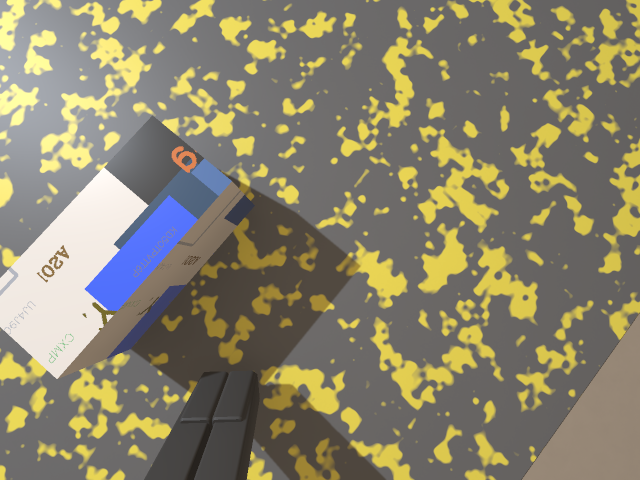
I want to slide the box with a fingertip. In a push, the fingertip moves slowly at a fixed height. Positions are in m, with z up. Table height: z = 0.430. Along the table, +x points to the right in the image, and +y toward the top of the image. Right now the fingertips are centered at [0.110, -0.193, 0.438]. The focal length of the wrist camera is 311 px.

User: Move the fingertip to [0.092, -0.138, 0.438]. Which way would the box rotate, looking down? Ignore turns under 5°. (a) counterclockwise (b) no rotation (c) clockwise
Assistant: a
